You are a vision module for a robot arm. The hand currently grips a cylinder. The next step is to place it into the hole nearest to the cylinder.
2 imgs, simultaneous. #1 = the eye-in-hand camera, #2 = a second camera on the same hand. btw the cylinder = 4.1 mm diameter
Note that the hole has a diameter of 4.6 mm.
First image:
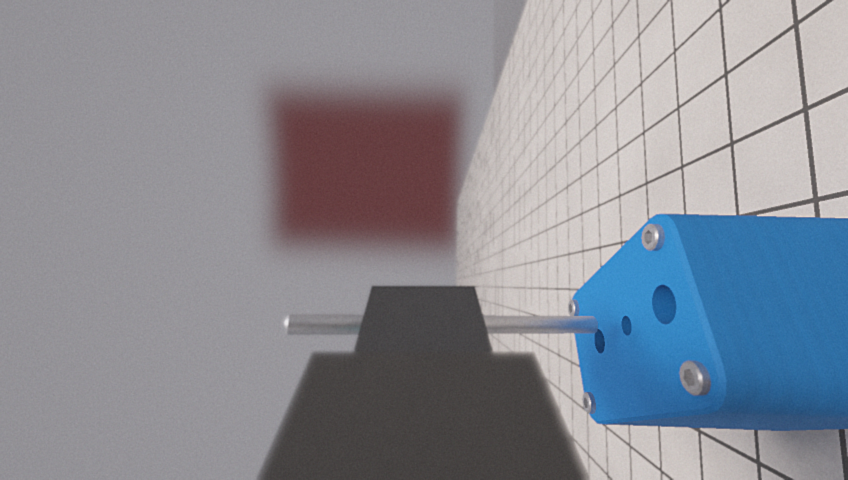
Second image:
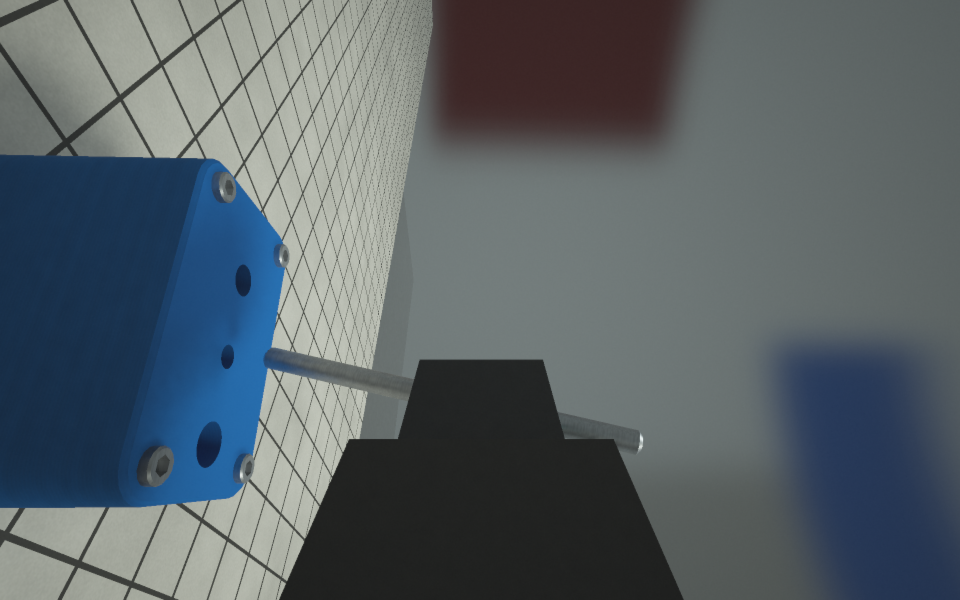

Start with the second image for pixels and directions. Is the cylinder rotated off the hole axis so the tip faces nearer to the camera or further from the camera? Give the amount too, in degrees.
Further, 9°
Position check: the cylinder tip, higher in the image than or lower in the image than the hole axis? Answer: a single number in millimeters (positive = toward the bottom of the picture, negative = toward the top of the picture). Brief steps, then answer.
Tip at [267, 357], hole at [227, 356]
Gap along the axis ≈ 7.5 mm
Pushed straight in, it lands at [227, 356]
Its miss has a component of 0.0 px toward the top of the picture
Scale that way ≈ 5.31 px/mm
Offset = 0.0 / 5.31 = 0.0 mm
So: 0.0
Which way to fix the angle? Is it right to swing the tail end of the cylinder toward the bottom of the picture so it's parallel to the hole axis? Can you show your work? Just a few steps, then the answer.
Tip at [267, 357]
50 mm back along its center line: [525, 416]
If it were straight, that would be at [528, 358]
The difference has a component of 56.0 px toward the bottom of the picture
At about 5.5 px/mm, that's 56.0 / 5.5 = 10.2 mm
Its tail end leans asin(10.2 / 50) = 12° that way, so its tip points toward the top of the picture
So: No
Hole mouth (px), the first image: [626, 325]
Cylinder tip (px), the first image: [594, 324]
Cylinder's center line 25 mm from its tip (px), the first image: [497, 324]
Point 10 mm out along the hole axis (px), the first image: [584, 324]
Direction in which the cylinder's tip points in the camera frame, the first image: [0.97, 0.06, 0.23]
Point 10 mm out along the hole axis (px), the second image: [281, 357]
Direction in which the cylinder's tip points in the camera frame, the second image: [-0.97, -0.19, 0.14]
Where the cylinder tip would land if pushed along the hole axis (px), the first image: [626, 325]
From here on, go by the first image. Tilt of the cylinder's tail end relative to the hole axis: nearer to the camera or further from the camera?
Nearer
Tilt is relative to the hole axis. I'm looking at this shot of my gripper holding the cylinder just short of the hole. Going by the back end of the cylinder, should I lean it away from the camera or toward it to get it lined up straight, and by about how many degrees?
Away from the camera, 14°
